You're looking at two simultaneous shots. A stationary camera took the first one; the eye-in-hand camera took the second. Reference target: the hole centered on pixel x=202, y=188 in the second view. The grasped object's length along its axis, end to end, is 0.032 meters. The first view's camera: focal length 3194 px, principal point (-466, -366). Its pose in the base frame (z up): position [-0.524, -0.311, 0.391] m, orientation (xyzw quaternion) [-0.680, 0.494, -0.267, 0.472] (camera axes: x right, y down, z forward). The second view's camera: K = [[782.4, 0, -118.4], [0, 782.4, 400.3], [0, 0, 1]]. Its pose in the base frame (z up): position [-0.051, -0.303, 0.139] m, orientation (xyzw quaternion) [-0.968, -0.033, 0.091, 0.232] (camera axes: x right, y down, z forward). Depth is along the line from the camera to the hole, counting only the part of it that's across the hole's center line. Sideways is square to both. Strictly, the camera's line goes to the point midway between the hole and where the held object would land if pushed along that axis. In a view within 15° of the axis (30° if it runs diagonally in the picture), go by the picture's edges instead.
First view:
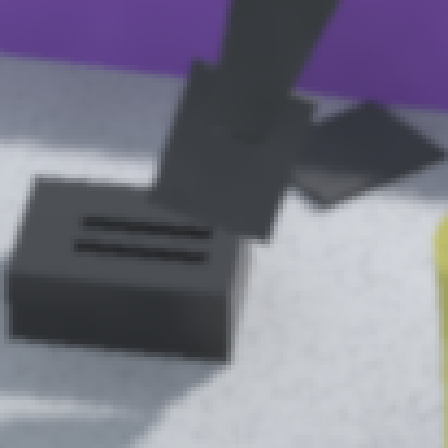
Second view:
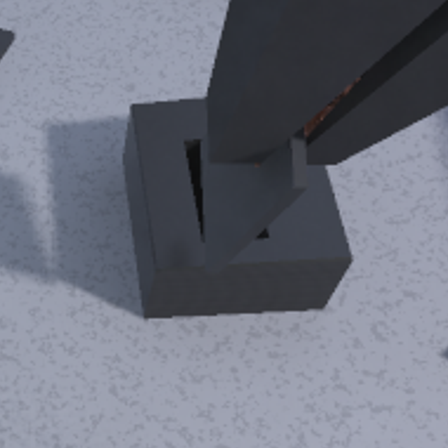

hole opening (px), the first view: (140, 252)
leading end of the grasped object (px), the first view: (207, 222)
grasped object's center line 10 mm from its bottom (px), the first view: (222, 178)
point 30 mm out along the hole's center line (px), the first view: (136, 121)
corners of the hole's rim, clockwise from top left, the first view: (75, 240), (208, 253), (206, 264), (72, 250)
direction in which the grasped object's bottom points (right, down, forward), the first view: [-0.20, 0.90, 0.39]
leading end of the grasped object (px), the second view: (208, 207)
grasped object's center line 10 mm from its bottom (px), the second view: (231, 179)
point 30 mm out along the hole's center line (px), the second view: (240, 57)
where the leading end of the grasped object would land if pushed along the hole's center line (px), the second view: (197, 245)
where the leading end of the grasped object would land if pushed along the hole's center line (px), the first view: (208, 267)

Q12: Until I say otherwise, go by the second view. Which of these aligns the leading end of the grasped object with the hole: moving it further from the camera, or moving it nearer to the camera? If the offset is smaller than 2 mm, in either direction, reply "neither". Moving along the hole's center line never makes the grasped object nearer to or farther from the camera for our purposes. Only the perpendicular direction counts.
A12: further

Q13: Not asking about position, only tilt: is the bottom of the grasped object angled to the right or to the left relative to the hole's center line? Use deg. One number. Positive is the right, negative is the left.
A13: -12

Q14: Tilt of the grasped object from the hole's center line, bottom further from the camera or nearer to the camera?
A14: further

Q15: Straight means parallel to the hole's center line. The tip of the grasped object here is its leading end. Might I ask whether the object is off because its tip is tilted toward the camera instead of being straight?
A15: No

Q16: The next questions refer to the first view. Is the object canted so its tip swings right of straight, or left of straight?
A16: Left
